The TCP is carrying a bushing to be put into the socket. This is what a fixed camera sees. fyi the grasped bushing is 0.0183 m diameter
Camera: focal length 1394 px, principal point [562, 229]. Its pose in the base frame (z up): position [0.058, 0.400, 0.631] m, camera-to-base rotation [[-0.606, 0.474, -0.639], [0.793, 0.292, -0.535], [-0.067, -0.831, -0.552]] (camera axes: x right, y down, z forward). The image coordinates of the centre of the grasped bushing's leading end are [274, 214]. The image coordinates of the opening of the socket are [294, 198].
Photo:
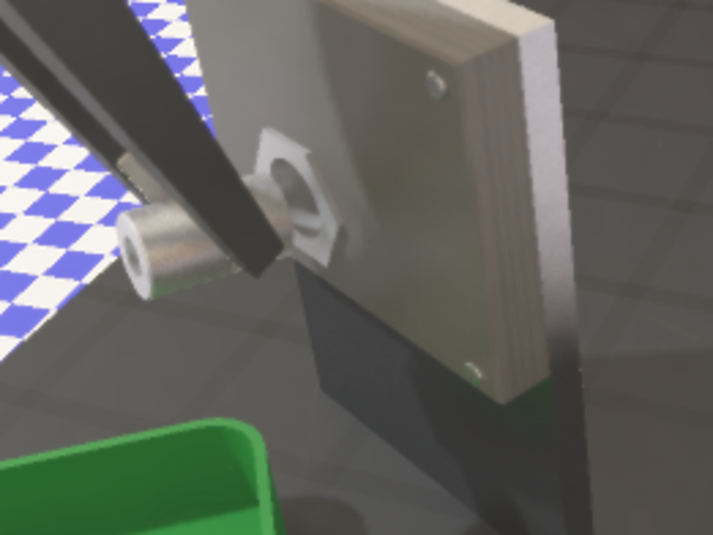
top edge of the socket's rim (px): [275, 158]
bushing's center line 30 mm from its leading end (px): [134, 256]
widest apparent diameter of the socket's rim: 89 px
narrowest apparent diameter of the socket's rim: 35 px
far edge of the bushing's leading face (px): [261, 220]
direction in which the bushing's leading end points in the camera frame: [0.82, -0.29, 0.50]
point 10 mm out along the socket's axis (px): [254, 218]
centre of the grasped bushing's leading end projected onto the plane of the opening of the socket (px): [296, 203]
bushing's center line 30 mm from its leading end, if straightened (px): [145, 276]
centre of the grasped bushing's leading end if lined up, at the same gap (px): [272, 209]
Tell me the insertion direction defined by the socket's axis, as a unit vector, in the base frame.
[-0.98, 0.18, 0.00]
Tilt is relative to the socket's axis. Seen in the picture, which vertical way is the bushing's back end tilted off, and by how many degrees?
Up, 8°
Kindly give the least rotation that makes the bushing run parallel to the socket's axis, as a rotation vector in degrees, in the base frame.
[1, 5, 7]
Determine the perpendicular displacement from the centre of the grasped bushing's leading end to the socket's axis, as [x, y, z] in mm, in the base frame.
[-0.1, -0.4, 1.0]
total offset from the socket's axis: 1 mm
